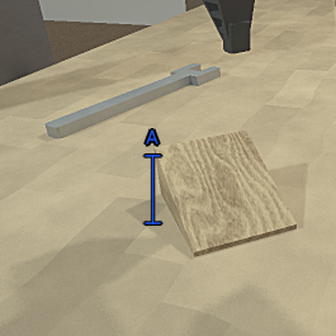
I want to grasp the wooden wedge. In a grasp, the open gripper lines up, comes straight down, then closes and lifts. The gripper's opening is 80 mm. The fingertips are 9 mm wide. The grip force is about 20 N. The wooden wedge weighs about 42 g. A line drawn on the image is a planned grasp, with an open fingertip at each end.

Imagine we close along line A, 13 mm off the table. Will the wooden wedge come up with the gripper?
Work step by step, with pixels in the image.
Open fingertips: [152, 155] and [152, 223]
Way in: clear.
The fingers overlap it by 18 mm from their tips.
They only catch its edge, so the first finger pushes it aside.
Answer: No
